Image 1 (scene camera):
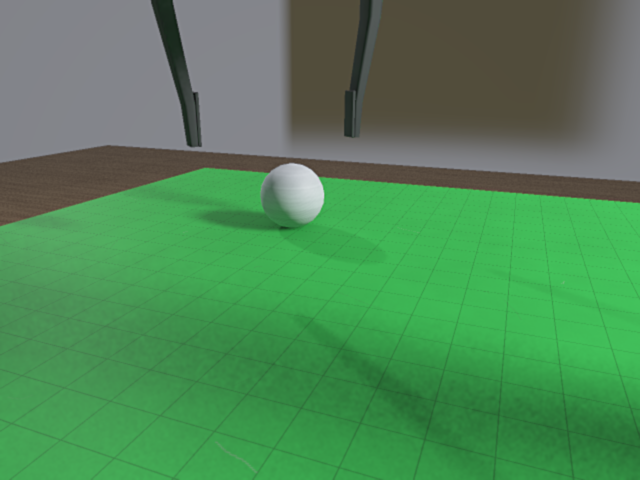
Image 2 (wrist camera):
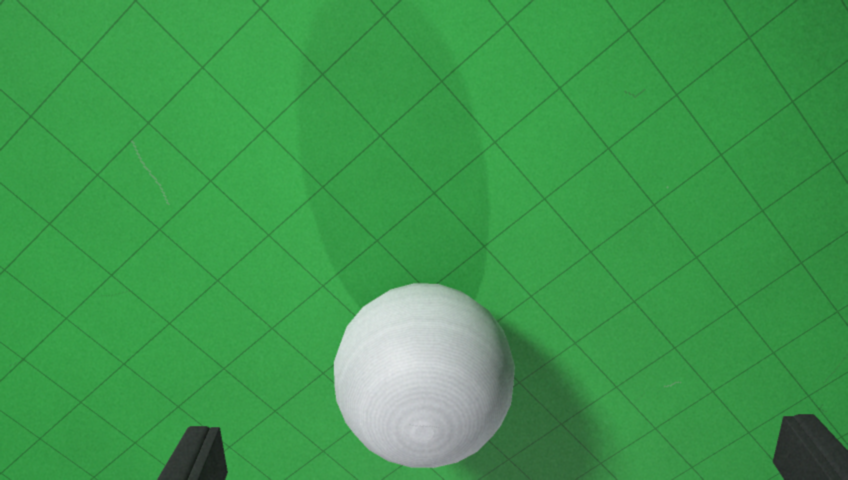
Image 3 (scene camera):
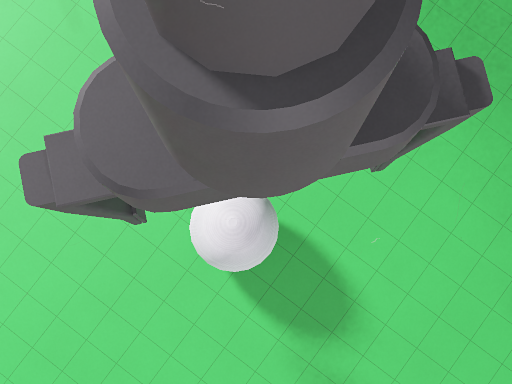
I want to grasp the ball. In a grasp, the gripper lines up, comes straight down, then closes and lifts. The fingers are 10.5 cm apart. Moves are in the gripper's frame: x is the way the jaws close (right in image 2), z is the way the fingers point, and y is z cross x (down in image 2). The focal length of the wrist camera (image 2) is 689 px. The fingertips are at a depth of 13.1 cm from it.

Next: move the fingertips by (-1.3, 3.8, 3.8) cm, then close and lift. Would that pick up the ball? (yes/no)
no

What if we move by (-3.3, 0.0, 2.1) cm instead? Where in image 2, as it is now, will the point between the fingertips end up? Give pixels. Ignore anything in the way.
(339, 382)

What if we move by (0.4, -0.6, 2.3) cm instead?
(507, 348)

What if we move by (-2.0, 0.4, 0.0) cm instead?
(395, 463)
